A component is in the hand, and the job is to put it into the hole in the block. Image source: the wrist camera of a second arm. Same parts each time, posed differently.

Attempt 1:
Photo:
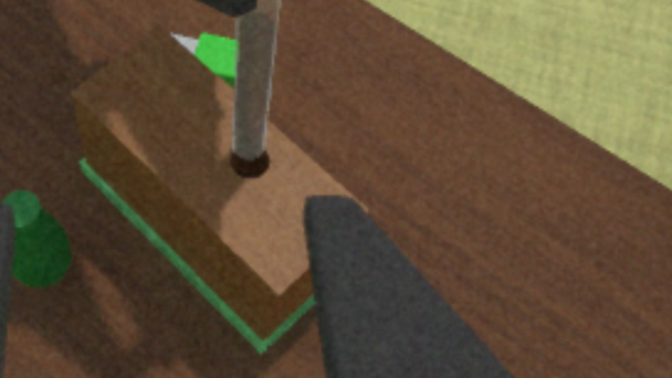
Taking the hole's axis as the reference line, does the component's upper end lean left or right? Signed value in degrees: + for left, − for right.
2
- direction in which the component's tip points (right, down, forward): [0.07, 0.45, 0.89]

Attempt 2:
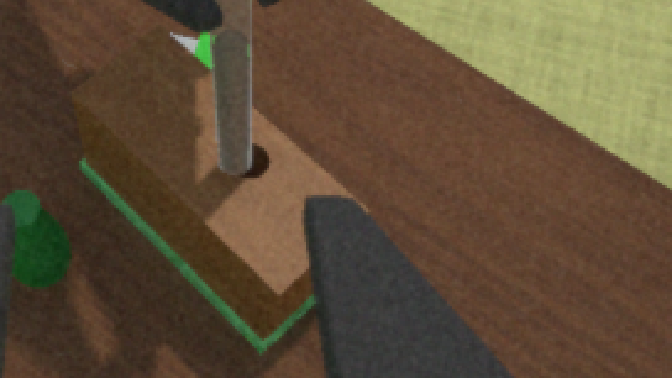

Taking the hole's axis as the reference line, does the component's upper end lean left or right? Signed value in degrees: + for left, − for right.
4
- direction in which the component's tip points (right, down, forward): [0.10, 0.46, 0.88]

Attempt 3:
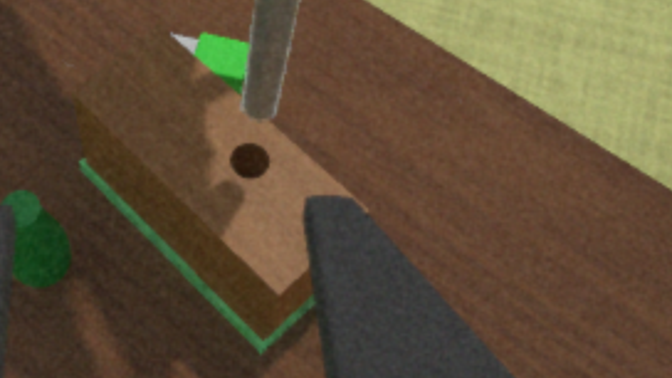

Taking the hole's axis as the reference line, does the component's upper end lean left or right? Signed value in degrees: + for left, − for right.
0
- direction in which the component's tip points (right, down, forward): [0.03, 0.44, 0.90]

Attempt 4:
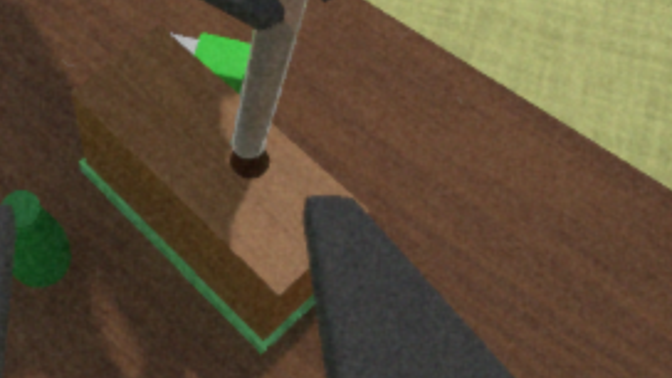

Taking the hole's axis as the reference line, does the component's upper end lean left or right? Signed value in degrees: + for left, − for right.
-2
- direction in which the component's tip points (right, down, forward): [0.00, 0.40, 0.92]

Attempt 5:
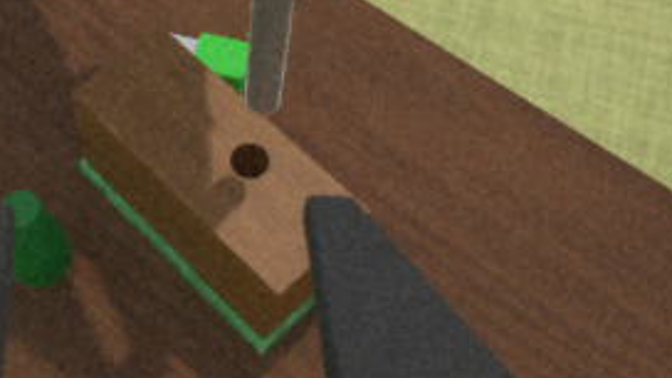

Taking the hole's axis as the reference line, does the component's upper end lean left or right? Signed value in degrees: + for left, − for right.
2
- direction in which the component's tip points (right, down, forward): [0.05, 0.52, 0.85]

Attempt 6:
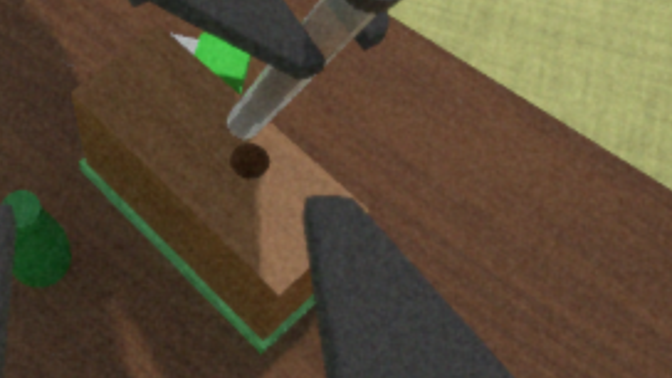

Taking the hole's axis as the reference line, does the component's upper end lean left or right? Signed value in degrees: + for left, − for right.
-10
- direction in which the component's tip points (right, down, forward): [-0.11, 0.20, 0.97]

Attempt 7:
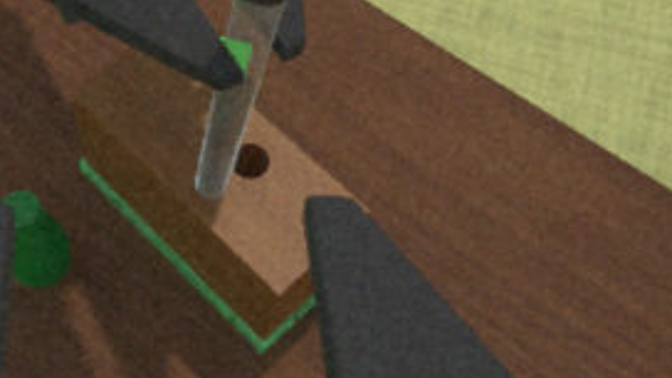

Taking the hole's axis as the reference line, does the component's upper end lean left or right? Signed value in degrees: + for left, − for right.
-4
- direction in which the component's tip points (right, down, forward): [-0.03, 0.39, 0.92]

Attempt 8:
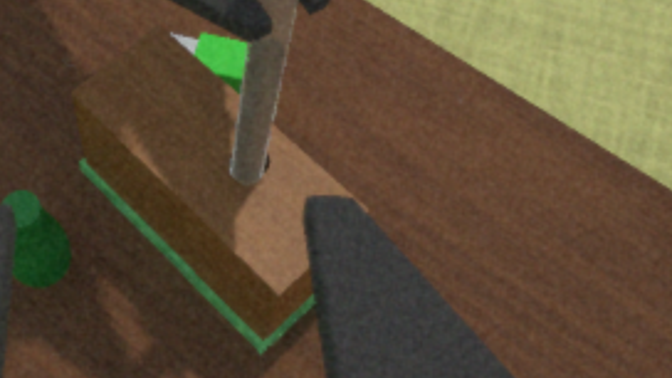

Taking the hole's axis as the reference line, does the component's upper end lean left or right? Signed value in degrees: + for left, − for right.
0
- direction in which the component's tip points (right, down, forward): [0.02, 0.48, 0.88]
